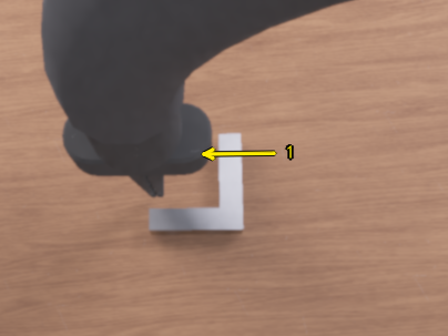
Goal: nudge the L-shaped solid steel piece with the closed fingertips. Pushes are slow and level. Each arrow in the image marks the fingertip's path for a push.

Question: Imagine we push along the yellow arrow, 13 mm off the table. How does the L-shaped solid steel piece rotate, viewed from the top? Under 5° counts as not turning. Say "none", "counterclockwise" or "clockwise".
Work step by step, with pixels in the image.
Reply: The push goes from [274, 153] to [204, 154].
In the image, it goes mostly left.
The center of mass is at [212, 199].
The push's line passes above the center of mass.
Pushing left, above the center of mass, turns it counterclockwise.
Answer: counterclockwise
